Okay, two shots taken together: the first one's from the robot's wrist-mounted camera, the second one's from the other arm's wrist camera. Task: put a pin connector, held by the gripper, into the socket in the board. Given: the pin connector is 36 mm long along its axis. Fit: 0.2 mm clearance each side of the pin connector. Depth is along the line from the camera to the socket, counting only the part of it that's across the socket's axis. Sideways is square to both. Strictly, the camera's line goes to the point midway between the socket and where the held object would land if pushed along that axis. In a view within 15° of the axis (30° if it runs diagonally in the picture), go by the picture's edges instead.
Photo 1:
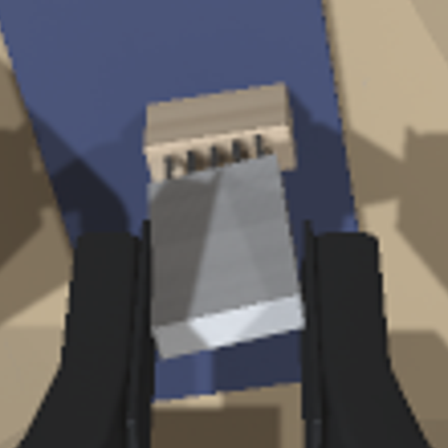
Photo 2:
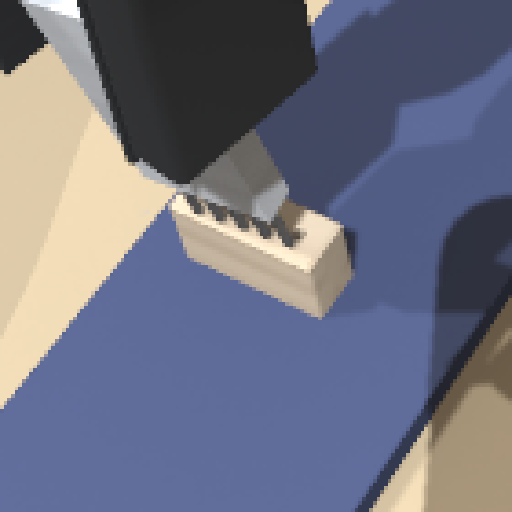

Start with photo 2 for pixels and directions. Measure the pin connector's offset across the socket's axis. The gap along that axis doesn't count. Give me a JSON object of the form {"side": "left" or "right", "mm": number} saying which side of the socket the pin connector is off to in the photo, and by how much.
{"side": "left", "mm": 1}

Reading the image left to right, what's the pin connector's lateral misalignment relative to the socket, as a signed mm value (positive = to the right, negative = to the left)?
-1 mm

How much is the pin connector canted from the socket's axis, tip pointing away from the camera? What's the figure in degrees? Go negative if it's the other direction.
2

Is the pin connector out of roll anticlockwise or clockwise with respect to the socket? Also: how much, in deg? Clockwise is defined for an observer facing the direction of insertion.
Anticlockwise, 3 deg

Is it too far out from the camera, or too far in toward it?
Too far in toward the camera, 2 mm.

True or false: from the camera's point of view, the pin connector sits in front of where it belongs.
True

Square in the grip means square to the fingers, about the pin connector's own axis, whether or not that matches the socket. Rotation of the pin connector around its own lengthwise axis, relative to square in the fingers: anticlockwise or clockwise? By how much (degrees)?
Anticlockwise, 13 deg

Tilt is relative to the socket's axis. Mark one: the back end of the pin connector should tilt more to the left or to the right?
right
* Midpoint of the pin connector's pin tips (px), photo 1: (212, 148)
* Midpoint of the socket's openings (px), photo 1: (220, 159)
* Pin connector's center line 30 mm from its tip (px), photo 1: (226, 295)
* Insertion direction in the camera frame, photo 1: [-0.01, -0.67, 0.74]
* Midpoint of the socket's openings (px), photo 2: (254, 213)
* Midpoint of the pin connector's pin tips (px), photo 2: (244, 227)
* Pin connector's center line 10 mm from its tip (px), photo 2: (209, 172)
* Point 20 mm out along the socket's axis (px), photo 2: (213, 79)
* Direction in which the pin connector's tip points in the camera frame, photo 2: [0.15, 0.51, 0.84]
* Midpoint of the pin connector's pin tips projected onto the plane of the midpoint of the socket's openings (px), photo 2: (245, 231)
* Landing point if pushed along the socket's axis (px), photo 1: (212, 145)

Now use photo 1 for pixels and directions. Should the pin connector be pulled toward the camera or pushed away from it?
pushed
